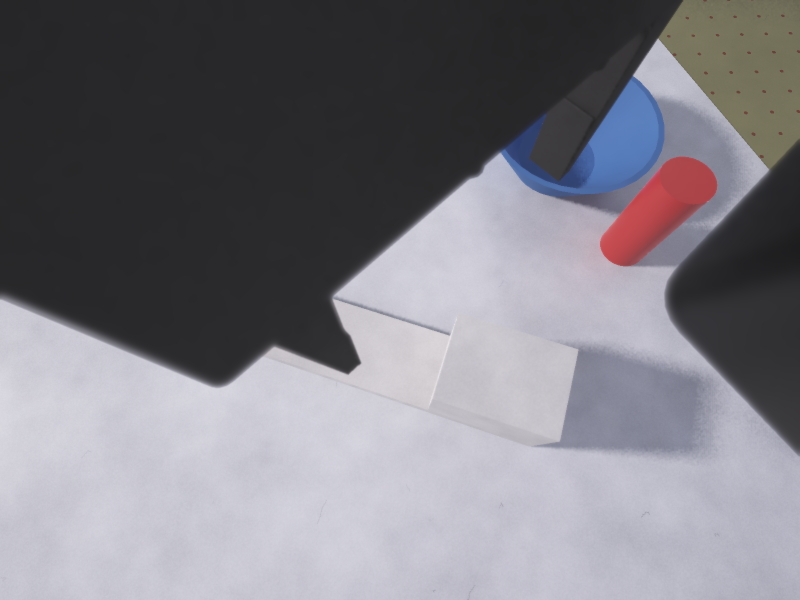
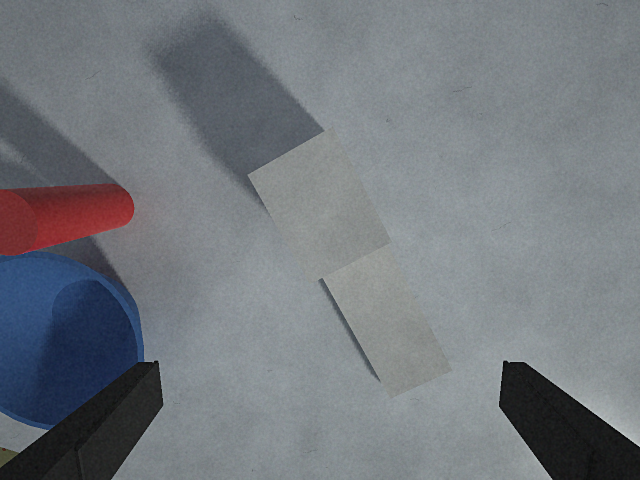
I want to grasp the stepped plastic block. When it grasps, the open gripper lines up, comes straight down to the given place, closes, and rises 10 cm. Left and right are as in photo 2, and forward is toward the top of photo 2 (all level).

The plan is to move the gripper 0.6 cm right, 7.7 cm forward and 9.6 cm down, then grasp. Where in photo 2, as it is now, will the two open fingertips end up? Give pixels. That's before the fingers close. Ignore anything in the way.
(248, 134) and (434, 131)

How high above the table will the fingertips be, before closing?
2.4 cm

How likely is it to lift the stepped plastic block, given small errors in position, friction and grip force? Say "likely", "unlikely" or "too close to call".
unlikely
